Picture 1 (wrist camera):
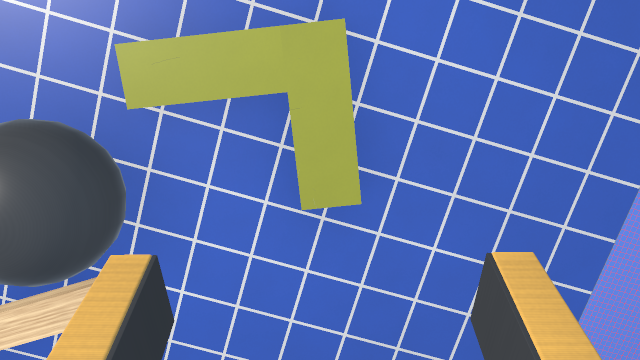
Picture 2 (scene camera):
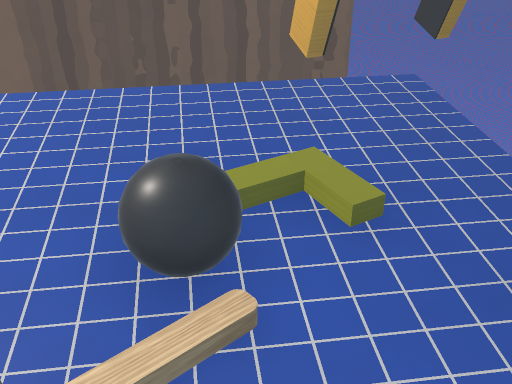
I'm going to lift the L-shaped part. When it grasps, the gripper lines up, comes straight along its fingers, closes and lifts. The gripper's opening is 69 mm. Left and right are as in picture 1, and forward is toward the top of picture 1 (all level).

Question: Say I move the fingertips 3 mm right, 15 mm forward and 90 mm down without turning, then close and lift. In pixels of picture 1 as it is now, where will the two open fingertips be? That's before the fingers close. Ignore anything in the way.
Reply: (242, 154) and (413, 153)

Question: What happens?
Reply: The fingers miss it, and close on air.

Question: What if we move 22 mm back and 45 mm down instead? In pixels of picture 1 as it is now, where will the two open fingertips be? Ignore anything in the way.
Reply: (215, 287) and (427, 286)

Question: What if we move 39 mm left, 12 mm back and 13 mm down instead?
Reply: (36, 310) and (305, 308)

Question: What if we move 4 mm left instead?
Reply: (148, 289) and (459, 287)

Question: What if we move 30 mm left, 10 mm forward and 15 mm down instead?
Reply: (63, 223) and (339, 221)
